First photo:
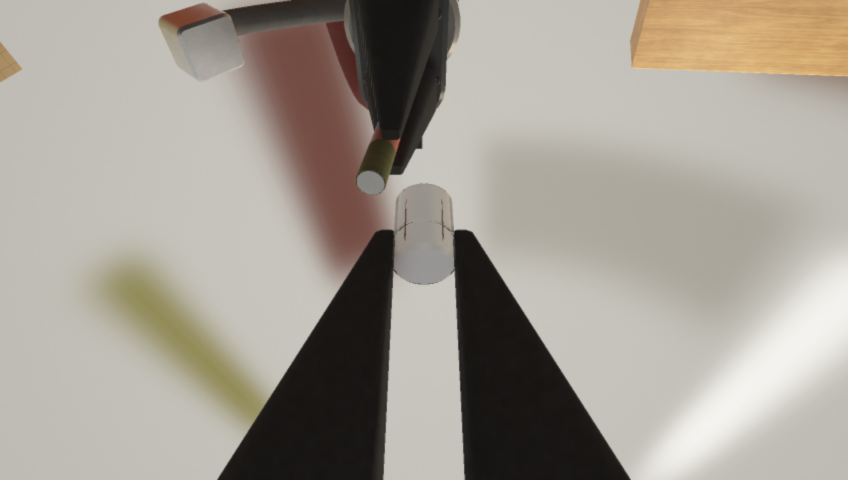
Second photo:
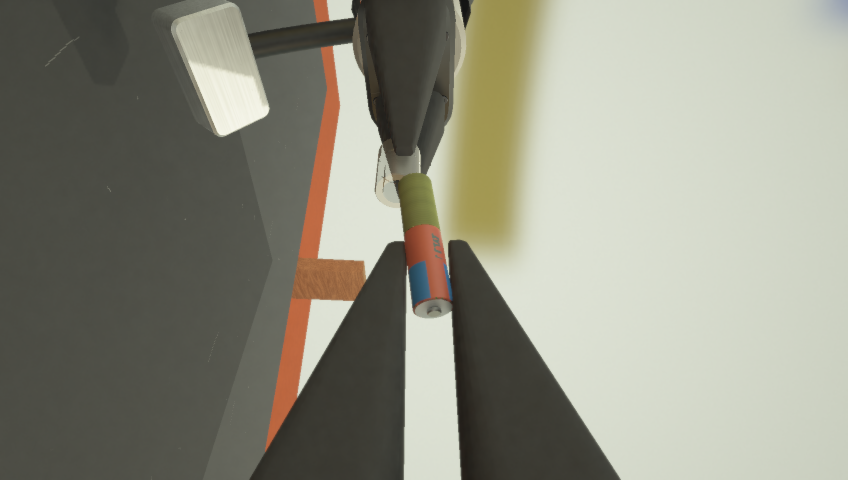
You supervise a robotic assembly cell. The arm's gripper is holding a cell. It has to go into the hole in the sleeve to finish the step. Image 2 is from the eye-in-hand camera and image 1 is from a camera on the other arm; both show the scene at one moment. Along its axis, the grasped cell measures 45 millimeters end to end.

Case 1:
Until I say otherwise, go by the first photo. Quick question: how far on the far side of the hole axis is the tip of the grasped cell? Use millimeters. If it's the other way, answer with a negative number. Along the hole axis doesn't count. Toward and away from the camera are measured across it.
+8.7
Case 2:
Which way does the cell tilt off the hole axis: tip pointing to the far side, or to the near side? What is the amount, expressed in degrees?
Near side, 6°
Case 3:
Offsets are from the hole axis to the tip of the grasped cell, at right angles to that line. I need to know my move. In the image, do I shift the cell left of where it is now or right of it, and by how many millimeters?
Right of it, 17.2 mm
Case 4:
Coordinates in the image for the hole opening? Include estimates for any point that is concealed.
(423, 204)
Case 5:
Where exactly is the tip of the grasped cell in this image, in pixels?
(370, 183)
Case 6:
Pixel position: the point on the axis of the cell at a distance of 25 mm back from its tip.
(383, 146)
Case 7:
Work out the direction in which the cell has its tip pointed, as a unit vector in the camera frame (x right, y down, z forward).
[-0.11, 0.66, -0.74]
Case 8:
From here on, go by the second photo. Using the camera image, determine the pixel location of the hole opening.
(397, 191)
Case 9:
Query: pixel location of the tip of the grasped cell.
(414, 184)
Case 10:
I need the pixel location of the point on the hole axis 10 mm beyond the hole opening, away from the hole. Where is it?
(396, 210)
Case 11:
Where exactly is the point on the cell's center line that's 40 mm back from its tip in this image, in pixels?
(431, 295)
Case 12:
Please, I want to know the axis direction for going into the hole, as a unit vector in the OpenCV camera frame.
[-0.01, -0.72, 0.69]
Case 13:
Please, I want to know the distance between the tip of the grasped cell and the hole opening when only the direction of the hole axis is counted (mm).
18.0 mm
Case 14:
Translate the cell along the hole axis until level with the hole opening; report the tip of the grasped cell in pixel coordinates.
(414, 150)
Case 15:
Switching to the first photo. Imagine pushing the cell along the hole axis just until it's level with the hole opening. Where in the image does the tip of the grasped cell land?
(365, 221)
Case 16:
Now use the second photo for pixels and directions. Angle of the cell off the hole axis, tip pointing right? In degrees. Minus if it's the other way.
-7
